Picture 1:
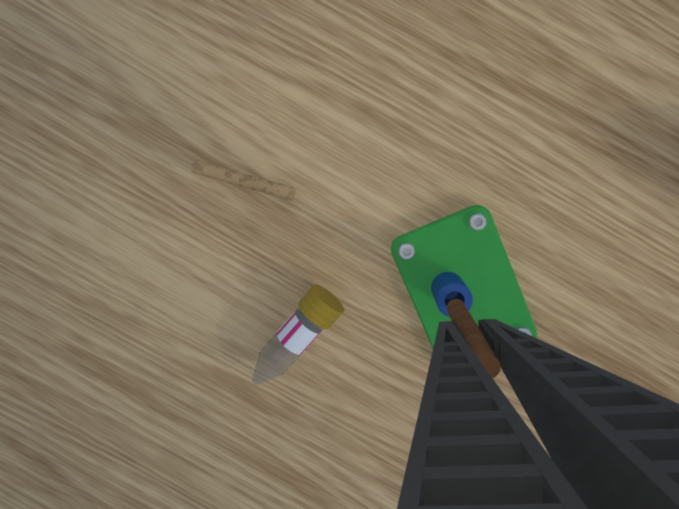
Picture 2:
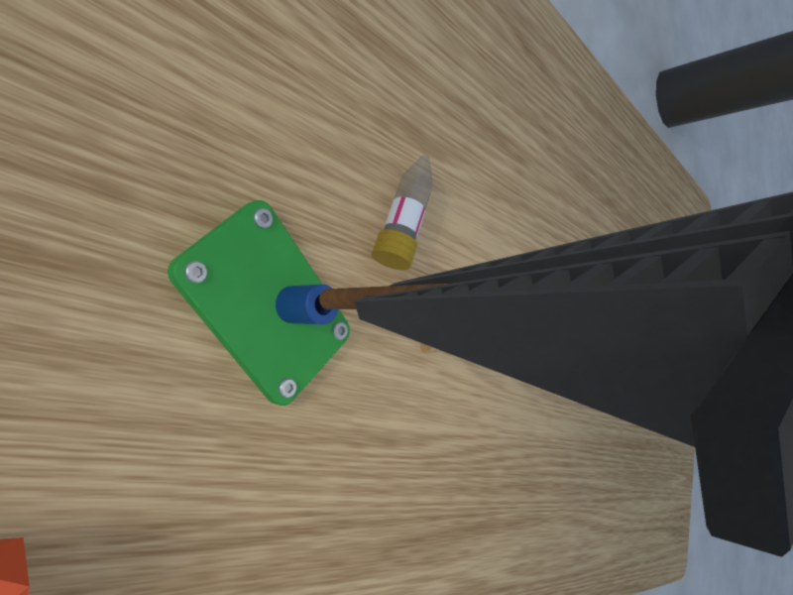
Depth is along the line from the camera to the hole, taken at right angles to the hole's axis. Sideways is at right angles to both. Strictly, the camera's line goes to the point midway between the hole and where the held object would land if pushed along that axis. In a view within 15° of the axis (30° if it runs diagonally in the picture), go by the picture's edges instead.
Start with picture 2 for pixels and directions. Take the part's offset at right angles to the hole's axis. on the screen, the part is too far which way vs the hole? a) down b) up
b

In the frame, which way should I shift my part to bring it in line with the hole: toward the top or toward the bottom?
bottom
